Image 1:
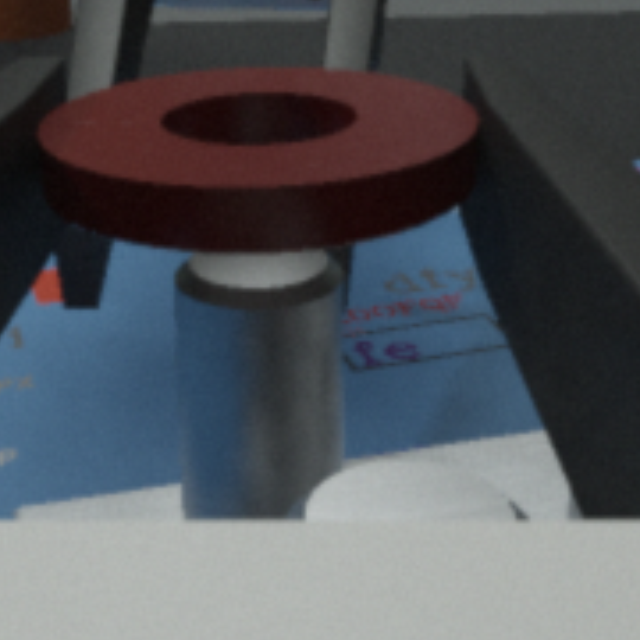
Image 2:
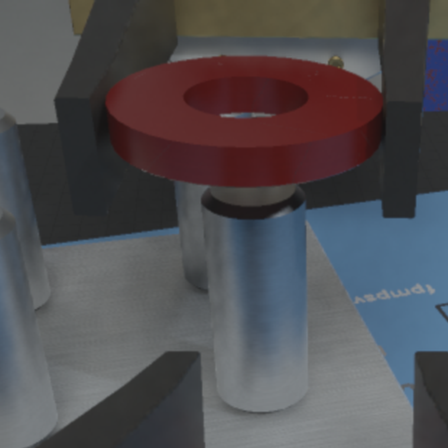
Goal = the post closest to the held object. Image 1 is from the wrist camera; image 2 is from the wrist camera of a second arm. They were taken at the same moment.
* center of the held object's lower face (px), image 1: [261, 175]
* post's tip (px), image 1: [258, 260]
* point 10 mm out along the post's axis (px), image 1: [257, 184]
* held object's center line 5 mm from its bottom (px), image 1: [260, 135]
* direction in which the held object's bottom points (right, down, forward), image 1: [0.02, 0.96, 0.29]
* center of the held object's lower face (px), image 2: [247, 133]
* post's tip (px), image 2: [252, 188]
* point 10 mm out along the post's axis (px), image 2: [250, 139]
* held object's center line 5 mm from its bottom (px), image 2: [246, 108]
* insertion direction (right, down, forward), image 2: [-0.01, 0.80, 0.60]
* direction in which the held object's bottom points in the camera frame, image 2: [-0.03, 0.80, 0.60]
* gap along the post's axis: 11.2 mm
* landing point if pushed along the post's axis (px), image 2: [250, 188]
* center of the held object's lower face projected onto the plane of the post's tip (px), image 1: [262, 260]
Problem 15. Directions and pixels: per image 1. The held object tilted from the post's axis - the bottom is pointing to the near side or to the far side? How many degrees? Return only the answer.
0 degrees
